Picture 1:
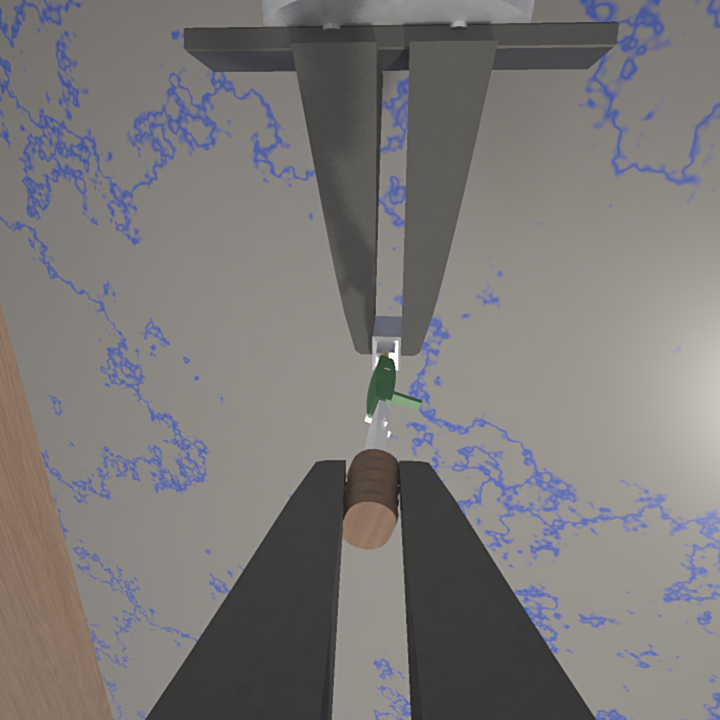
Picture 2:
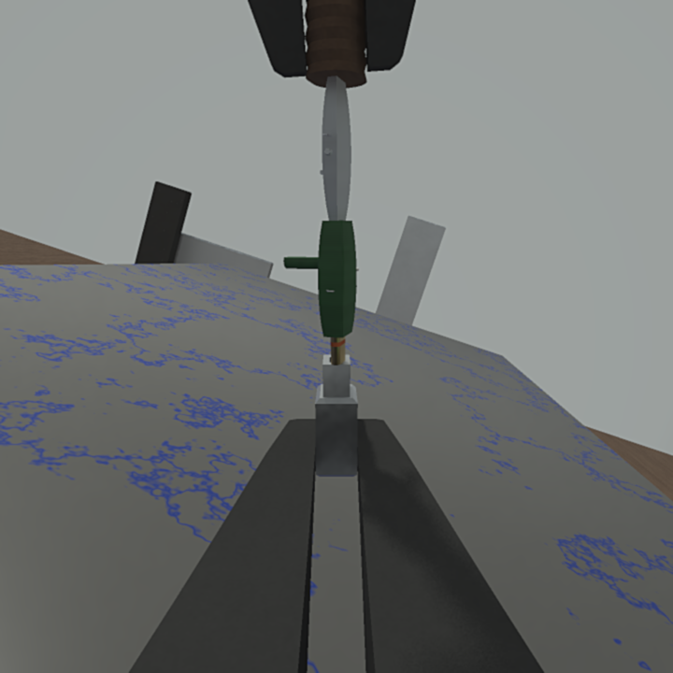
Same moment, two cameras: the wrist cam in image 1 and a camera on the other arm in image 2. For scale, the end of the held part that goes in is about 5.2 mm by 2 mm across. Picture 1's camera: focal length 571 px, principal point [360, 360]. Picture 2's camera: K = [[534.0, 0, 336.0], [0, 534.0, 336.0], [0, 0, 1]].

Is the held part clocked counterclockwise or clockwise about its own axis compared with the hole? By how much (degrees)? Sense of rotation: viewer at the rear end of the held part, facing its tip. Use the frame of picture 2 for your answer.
clockwise, 19°

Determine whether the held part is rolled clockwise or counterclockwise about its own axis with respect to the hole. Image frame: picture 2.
clockwise

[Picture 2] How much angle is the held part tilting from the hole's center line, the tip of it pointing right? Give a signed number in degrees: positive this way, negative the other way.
0

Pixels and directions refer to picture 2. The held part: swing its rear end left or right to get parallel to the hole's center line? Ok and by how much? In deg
0°

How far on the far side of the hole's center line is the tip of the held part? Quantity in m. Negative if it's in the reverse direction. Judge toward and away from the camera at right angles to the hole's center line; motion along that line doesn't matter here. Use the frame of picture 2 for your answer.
-0.0031

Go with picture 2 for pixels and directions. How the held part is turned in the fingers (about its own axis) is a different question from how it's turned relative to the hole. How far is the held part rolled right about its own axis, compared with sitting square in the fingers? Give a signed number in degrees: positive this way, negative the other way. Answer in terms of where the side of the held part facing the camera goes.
-18
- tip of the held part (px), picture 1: [384, 357]
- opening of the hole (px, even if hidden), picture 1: [385, 366]
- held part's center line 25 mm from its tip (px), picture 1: [379, 402]
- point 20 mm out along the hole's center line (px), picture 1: [381, 402]
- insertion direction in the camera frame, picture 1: [0.09, -0.47, 0.88]
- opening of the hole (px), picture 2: [336, 359]
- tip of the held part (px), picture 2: [338, 362]
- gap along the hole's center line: 0.0002 m
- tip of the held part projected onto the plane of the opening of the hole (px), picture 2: [338, 363]
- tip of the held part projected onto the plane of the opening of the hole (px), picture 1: [384, 356]
